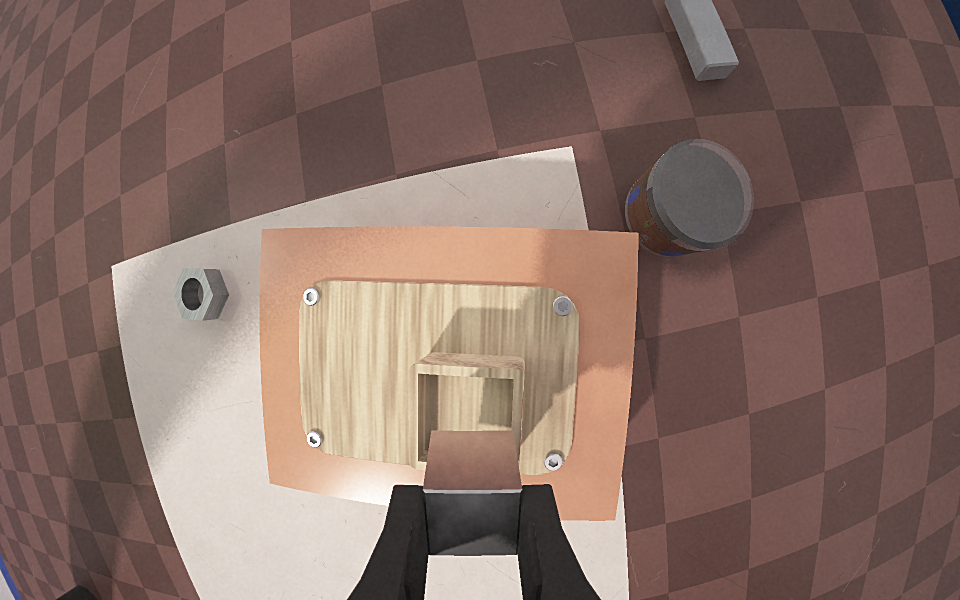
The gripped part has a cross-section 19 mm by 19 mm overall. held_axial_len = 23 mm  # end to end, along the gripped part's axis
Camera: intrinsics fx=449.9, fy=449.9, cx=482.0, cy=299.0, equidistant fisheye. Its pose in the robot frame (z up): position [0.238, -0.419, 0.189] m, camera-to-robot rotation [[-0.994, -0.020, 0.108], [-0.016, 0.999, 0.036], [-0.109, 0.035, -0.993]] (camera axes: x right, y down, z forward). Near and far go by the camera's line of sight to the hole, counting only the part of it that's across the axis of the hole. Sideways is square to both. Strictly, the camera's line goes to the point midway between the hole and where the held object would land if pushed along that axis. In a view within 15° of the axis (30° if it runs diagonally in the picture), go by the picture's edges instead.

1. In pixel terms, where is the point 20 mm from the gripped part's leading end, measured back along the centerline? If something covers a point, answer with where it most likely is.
(472, 517)

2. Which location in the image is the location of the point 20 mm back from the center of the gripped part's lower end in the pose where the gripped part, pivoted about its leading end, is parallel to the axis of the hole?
(459, 499)

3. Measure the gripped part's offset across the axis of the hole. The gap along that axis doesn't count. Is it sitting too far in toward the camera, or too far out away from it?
Too far out away from it

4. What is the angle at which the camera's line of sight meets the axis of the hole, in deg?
19.6 deg

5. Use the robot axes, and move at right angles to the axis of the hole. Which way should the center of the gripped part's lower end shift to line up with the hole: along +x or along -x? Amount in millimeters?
+x, 4 mm

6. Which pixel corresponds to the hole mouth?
(464, 422)

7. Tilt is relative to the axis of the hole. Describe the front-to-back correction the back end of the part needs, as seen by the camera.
Leaning toward the camera

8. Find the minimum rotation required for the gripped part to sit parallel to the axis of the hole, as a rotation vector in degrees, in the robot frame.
[13, 8, 0]

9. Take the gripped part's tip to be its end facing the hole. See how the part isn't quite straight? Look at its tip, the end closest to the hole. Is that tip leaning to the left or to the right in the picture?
Left

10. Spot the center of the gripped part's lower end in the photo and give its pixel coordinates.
(472, 462)

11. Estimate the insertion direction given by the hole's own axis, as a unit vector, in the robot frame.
[0.00, 0.00, -1.00]

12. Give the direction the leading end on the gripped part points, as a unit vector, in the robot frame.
[0.13, -0.23, -0.97]

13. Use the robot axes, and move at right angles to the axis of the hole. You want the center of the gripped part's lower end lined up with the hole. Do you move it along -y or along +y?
-y

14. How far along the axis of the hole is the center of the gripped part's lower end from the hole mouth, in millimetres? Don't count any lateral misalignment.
11 mm

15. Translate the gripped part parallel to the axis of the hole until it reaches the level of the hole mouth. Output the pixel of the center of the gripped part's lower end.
(477, 446)

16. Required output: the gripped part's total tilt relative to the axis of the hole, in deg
15.1 deg
